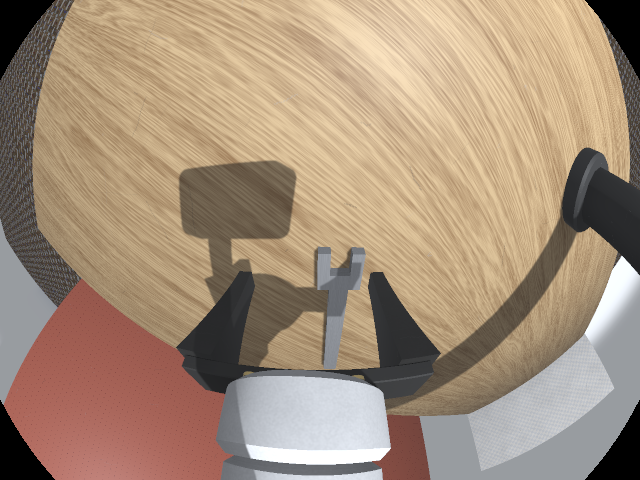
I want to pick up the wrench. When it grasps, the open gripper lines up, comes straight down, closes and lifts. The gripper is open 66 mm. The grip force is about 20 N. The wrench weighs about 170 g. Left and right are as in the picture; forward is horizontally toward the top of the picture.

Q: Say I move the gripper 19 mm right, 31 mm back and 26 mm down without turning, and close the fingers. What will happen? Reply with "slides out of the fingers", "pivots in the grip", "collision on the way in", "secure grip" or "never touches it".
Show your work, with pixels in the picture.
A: Open fingertips: [293, 287] and [382, 286]
Their height above the table: 5 mm
Way in: clear.
The fingers overlap it by 3 mm from their tips.
Width at the pads: 30 mm
Once gripped, the pads press on it head-on.
Weight: about 170 g
Center of mass: [334, 321], 45 mm horizontally from the middle of where it's gripped
The pads can hold that.
Answer: secure grip

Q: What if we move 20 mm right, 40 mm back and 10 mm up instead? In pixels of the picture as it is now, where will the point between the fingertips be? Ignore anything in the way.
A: [343, 334]

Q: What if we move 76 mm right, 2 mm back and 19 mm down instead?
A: [424, 260]
